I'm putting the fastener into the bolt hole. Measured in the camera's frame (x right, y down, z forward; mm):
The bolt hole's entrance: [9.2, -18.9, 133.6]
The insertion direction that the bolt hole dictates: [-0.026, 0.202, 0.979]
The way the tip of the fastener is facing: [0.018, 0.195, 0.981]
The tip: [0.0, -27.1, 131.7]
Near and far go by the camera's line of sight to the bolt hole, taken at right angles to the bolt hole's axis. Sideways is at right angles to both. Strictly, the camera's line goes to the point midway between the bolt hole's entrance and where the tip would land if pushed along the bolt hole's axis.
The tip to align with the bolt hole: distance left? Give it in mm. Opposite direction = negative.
-10.4
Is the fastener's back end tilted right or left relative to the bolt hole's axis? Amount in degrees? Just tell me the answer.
Left, 2.4°
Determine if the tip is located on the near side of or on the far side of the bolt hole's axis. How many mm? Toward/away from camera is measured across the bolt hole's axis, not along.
Far side, 6.1 mm
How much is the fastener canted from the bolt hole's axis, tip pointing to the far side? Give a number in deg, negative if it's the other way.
0.8
